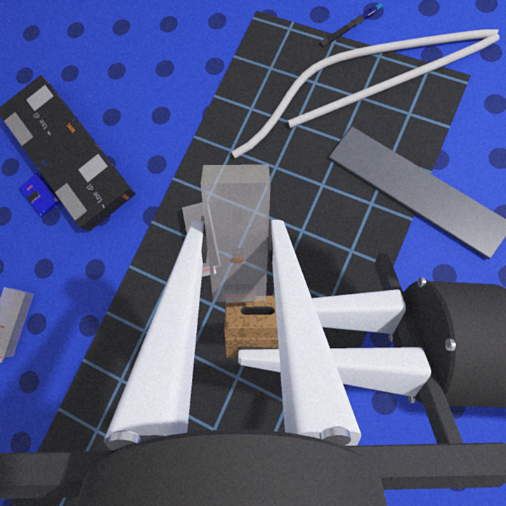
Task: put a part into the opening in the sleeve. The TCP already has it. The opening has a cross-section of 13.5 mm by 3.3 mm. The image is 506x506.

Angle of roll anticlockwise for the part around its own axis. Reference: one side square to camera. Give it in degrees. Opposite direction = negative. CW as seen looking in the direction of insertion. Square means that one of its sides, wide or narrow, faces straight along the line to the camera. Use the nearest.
-2

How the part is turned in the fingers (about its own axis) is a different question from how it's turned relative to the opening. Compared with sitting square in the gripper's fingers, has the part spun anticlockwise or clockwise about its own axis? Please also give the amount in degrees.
0°

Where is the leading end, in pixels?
(239,300)

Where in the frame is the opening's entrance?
(257,310)

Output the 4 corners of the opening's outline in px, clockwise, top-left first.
(242,307), (273,307), (273,313), (242,313)

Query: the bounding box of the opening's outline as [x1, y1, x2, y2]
[242, 307, 273, 313]

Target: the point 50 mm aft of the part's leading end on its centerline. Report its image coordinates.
(236,201)

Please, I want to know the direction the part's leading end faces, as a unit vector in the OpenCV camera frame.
[0.00, 0.74, 0.67]

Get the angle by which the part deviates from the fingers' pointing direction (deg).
90°

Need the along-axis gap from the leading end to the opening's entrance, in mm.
5.9 mm

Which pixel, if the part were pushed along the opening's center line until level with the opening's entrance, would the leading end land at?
(240,309)
